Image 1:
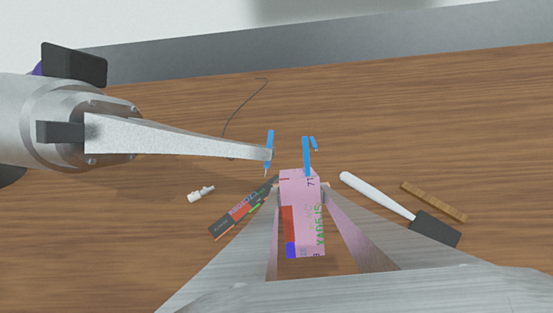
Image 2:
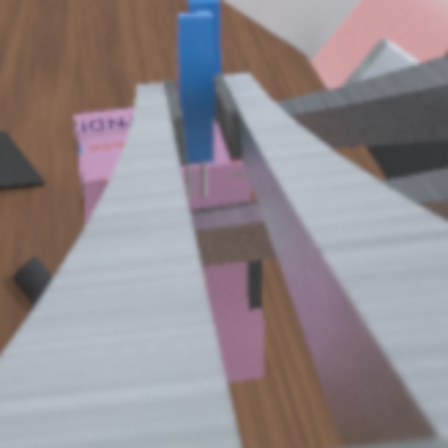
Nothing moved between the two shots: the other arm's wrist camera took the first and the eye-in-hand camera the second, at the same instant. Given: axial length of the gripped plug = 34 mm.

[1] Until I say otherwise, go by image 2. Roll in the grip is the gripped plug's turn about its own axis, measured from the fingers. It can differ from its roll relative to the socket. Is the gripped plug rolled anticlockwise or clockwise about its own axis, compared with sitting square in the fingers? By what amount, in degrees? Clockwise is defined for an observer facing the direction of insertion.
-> Unclear from this view: somewhere between 31 deg clockwise and 19 deg anticlockwise. A closer look or another angle would help.
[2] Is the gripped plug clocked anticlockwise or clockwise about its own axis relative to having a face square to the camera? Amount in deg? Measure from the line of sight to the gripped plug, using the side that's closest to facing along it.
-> Can't tell exactly from this view: probably between 20 deg clockwise and 46 deg anticlockwise. I'd look again from closer, or from another side.
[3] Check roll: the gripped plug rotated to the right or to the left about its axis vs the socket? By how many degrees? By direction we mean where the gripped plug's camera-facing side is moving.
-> Can't tell exactly from this view: probably between 28 deg left and 23 deg right. A closer look or another angle would help.
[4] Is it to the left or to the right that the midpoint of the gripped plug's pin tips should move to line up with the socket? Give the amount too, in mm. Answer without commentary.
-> 12.2 mm left
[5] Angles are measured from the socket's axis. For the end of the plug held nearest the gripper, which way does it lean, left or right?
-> right
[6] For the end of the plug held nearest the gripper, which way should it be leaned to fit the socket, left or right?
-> left
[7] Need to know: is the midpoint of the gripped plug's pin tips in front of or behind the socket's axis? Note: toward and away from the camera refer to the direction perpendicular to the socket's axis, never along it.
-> In front
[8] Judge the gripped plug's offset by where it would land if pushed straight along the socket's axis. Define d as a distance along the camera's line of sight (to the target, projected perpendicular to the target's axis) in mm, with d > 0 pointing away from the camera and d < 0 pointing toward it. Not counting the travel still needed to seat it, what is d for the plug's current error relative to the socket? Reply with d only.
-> -28.6
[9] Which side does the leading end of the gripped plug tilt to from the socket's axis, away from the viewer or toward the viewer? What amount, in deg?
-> 15 deg toward
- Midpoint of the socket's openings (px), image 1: (304, 170)
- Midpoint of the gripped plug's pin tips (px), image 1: (265, 176)
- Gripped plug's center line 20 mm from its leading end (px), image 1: (269, 149)
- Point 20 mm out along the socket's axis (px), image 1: (302, 144)
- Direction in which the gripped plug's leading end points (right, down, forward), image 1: [-0.15, 0.96, 0.23]
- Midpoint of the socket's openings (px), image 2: (130, 123)
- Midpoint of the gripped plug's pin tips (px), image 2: (196, 196)
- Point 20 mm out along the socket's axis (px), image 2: (124, 38)
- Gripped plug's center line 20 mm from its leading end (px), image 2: (195, 89)
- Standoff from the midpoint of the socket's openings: 0.4 mm
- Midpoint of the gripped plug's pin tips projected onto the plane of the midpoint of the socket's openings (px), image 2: (196, 198)
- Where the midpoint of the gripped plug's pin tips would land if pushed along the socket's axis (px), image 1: (265, 176)
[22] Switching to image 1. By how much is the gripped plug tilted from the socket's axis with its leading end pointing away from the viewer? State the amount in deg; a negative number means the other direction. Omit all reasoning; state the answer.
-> 4
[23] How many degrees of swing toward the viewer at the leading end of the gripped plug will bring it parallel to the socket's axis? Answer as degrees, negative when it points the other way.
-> 4
